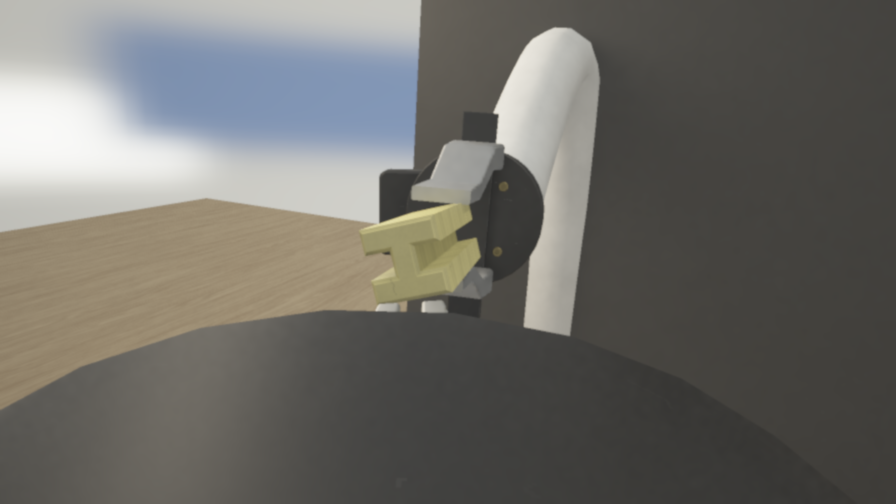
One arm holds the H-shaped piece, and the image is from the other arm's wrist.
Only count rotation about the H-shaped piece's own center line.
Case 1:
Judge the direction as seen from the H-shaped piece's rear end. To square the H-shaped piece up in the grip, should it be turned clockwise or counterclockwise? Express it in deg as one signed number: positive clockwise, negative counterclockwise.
-18

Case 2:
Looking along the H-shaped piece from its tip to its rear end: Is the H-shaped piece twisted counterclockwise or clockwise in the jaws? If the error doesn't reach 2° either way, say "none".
counterclockwise

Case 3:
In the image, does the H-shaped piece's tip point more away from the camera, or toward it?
toward
